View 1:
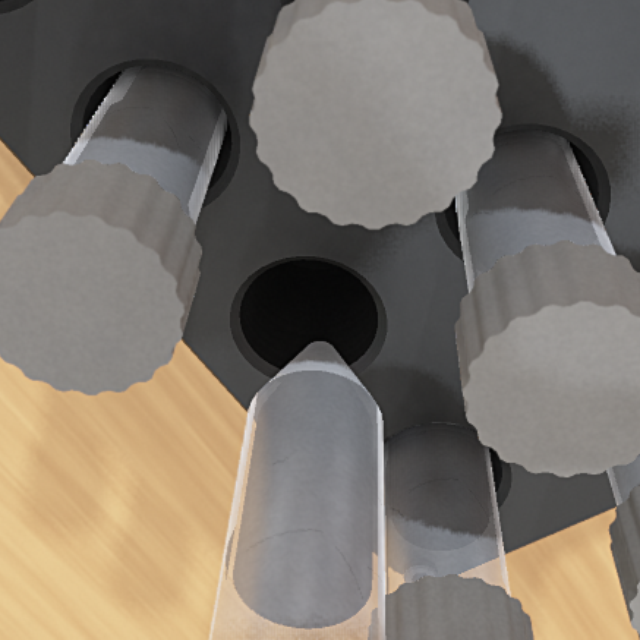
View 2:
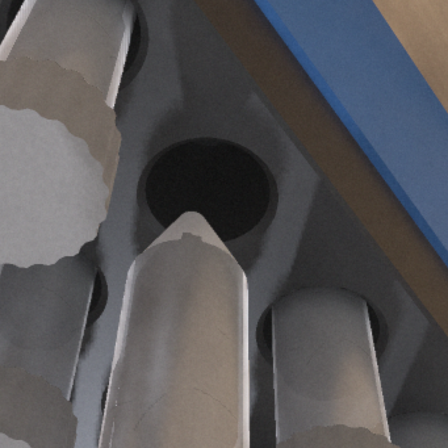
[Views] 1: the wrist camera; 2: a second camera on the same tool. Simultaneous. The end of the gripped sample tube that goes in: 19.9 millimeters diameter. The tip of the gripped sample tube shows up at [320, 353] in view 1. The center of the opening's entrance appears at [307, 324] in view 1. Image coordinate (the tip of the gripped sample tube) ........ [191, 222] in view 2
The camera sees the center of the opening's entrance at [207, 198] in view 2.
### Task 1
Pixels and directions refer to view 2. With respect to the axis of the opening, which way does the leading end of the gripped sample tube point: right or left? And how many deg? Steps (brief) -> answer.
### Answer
Leading end at [191, 222]
30 mm back along its center line: [182, 340]
If it were straight, that would be at [182, 340]
The difference has a component of 0.0 px left
At about 6.59 px/mm, that's 0.0 / 6.59 = 0.0 mm
Its back end leans asin(0.0 / 30) = 0° that way
Final answer: 0°

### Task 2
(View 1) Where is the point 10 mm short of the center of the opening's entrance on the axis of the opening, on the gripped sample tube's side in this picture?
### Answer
[304, 359]

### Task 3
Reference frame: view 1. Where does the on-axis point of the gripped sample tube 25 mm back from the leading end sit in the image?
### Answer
[312, 457]

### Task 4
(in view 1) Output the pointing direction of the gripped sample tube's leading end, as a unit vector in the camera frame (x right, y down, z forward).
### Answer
[0.09, -0.49, 0.87]

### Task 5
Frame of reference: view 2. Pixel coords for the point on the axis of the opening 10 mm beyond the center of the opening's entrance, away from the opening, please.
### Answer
[205, 230]

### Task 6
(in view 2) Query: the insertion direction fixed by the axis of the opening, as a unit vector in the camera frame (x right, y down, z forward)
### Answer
[0.09, -0.49, 0.87]

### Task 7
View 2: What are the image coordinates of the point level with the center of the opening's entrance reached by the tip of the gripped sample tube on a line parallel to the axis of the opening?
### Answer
[193, 196]

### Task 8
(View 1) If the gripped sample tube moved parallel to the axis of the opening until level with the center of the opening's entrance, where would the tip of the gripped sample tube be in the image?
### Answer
[322, 325]
